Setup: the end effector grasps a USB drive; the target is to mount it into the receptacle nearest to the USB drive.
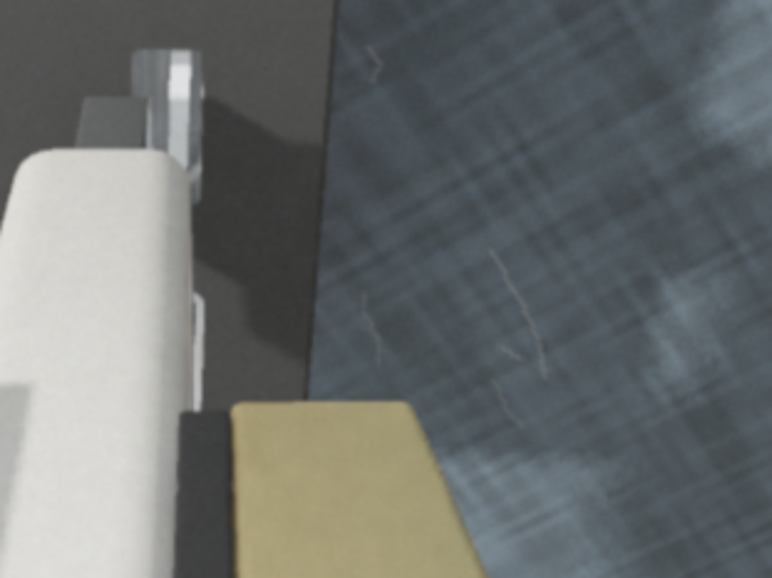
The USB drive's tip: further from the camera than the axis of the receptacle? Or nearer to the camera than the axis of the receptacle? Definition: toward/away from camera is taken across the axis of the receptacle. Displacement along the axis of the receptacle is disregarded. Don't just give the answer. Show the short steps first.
Tip at (121, 170), receptacle at (166, 129)
Gap along the axis ≈ 5.1 mm
Pushed straight in, it lands at (125, 136)
Its miss has a component of 11.3 px further from the camera
Scale that way ≈ 12.09 px/mm
Offset = 11.3 / 12.09 = 0.9 mm
So: Further
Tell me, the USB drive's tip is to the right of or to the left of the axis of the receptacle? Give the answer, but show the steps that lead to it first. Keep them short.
Tip at (121, 170), receptacle at (166, 129)
Gap along the axis ≈ 5.1 mm
Pushed straight in, it lands at (125, 136)
Its miss has a component of 40.4 px to the left
Scale that way ≈ 13.62 px/mm
Offset = 40.4 / 13.62 = 3.0 mm
So: Left
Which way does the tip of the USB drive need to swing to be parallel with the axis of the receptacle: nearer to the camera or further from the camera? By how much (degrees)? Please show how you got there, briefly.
If it were straight, the USB drive would be seen about 29° from end-on
It's seen about 31° from end-on
Its tail end leans 31 - 29 = 2° further from the camera, so its tip points nearer to the camera
So: Further, 2°
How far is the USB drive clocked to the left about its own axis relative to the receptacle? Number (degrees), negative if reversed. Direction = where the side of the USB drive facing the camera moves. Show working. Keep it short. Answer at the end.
Across its tip, its midline runs from (89, 171) to (153, 170)
Matched to the receptacle, that would run from (88, 169) to (153, 171)
So it's rolled about 3° to the left
So: 3
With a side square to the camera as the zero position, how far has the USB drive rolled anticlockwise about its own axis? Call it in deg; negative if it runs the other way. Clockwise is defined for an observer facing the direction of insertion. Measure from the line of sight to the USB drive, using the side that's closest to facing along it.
9
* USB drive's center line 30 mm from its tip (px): (82, 485)
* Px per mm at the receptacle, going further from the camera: 12.1
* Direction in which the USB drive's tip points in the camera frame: [0.02, -0.44, 0.90]
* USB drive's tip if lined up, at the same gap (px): (164, 162)
